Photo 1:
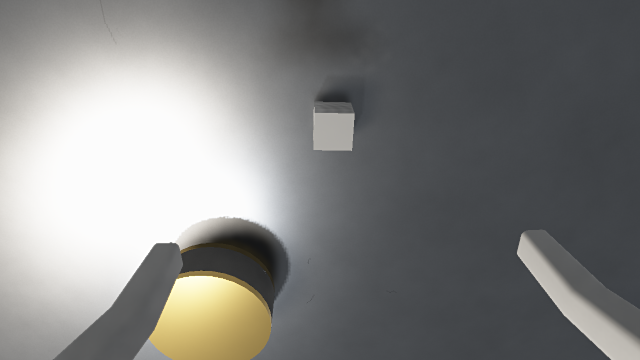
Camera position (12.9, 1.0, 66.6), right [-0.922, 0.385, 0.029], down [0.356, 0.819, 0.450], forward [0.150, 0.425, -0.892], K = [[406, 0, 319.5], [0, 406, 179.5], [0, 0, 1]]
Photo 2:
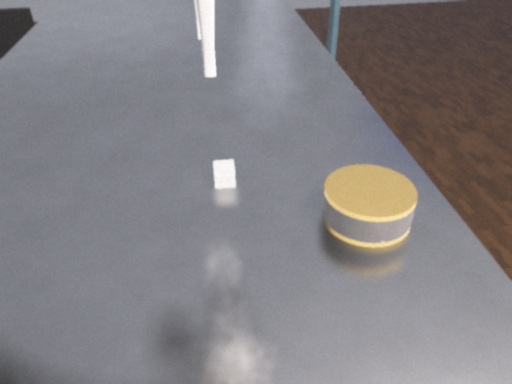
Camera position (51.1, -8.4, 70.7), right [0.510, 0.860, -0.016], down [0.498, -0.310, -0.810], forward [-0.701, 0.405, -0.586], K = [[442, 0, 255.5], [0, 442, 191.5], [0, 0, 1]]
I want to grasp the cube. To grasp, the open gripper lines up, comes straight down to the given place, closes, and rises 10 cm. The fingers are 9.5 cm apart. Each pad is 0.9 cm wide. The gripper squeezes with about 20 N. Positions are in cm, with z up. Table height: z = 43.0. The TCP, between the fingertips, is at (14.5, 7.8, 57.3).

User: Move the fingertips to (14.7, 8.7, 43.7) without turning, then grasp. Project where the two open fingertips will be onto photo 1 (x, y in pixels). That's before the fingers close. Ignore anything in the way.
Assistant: (250, 125) and (410, 121)

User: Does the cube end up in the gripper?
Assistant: Yes

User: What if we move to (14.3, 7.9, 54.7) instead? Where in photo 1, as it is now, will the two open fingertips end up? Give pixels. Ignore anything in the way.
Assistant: (210, 207) and (490, 198)

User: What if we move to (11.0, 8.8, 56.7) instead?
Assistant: (310, 226) and (632, 216)
